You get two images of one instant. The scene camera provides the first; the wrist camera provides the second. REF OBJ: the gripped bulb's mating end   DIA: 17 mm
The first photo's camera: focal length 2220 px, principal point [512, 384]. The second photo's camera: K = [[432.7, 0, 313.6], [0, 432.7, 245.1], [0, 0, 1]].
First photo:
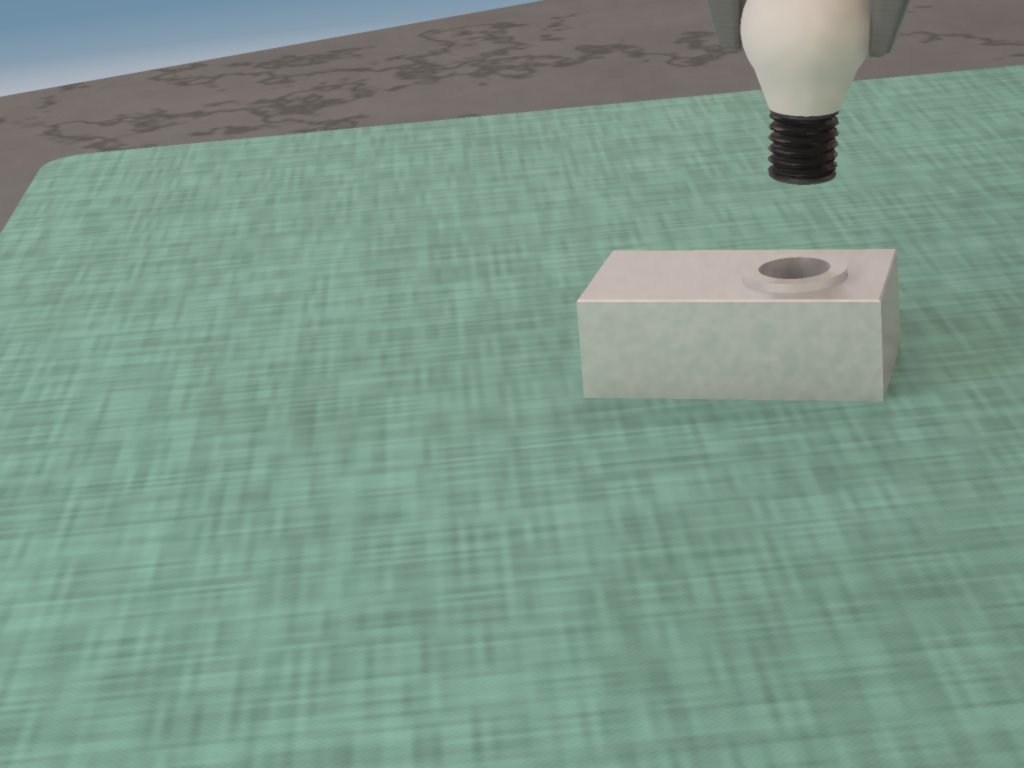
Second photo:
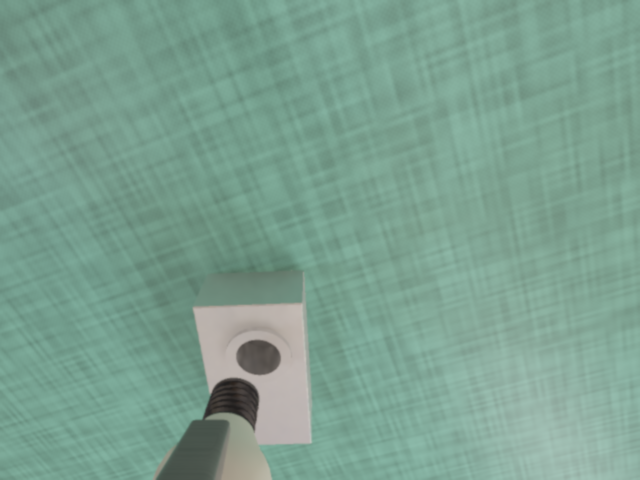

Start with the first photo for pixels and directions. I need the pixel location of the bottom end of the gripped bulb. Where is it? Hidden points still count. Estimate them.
[802, 175]
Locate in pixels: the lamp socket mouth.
[794, 267]
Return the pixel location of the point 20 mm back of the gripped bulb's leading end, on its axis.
[804, 95]
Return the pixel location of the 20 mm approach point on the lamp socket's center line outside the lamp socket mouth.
[791, 188]
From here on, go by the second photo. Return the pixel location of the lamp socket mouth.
[258, 357]
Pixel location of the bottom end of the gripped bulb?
[235, 396]
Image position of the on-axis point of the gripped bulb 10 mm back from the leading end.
[230, 417]
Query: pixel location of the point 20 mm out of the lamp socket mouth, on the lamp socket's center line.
[251, 396]
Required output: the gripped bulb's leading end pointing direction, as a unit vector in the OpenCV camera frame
[0.00, -0.37, 0.93]
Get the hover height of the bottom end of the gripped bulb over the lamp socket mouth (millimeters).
21.7
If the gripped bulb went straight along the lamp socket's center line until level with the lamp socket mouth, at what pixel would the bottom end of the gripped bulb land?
[245, 354]
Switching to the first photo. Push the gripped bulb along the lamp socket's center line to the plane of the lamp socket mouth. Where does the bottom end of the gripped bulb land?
[805, 261]
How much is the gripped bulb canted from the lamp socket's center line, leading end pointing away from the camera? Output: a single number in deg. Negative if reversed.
+1.0
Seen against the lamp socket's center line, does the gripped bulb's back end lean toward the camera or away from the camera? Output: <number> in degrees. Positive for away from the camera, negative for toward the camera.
-1.0
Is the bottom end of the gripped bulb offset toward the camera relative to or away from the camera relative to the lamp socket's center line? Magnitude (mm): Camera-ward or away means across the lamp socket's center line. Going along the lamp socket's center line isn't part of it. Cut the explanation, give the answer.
4.6 mm away
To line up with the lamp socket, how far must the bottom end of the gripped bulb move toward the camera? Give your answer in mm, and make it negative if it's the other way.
+4.6
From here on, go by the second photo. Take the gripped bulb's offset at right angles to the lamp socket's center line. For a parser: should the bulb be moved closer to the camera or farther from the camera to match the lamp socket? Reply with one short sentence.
It should be moved farther from the camera.
